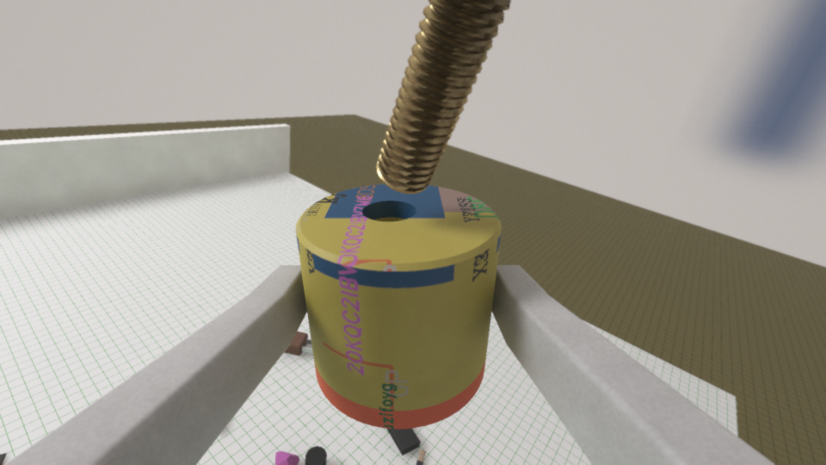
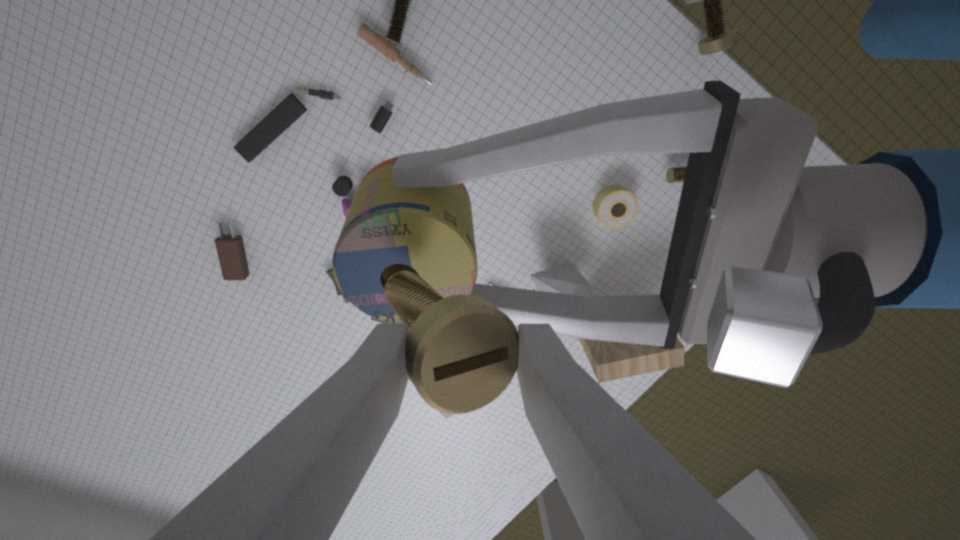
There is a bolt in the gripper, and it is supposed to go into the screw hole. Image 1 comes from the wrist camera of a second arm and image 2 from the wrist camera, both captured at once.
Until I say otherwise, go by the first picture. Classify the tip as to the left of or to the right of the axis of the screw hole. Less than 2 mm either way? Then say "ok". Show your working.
Tip at [402, 175], screw hole at [389, 210]
Gap along the axis ≈ 12.1 mm
Pushed straight in, it lands at [402, 214]
Its miss has a component of 13.4 px to the right
Scale that way ≈ 3.34 px/mm
Offset = 13.4 / 3.34 = 4.0 mm
=> right
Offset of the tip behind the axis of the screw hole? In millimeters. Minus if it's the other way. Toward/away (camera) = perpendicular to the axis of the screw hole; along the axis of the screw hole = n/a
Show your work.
The first picture: tip at [402, 175], screw hole at [389, 210]
The second picture: tip at [403, 289], screw hole at [400, 280]
Let g be the gap along the axis, d the offset away from the first picture's camera, and s the offset to the right in the first picture
s ≈ 4.0 mm
In the first picture it looks 9.9 mm out along the axis: 0.92 g + 0.38 d - 0.01 s = 9.9
In the second picture it looks 1.9 mm across the axis (right is positive): -0.95 d - 0.31 s = 1.9
Solving: g = 12.2 mm, d = -3.3 mm
=> -3.3
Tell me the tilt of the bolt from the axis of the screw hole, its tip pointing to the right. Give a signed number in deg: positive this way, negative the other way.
-16
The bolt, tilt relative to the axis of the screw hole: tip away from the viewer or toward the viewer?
away
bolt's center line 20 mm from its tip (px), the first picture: [425, 114]
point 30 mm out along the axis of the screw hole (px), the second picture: [393, 330]
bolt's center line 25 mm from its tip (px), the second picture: [423, 310]
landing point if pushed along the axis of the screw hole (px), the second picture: [406, 271]
